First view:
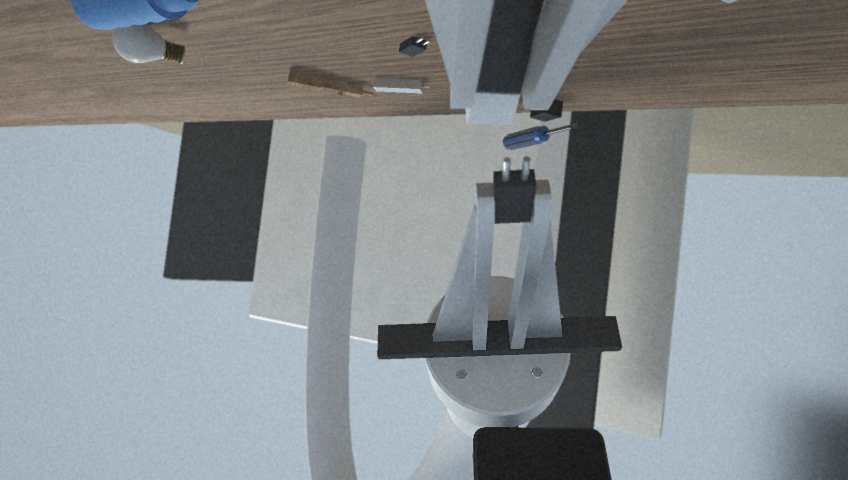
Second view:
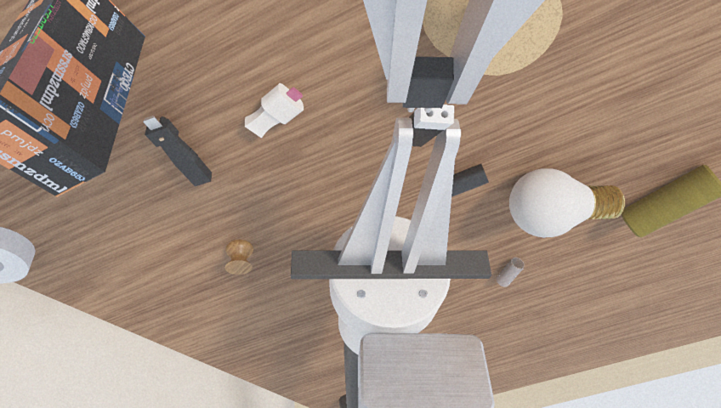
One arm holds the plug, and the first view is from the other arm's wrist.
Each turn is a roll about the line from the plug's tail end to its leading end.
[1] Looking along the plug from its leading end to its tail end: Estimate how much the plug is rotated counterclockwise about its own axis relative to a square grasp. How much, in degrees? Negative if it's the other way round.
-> 0
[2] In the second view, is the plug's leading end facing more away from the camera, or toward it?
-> away
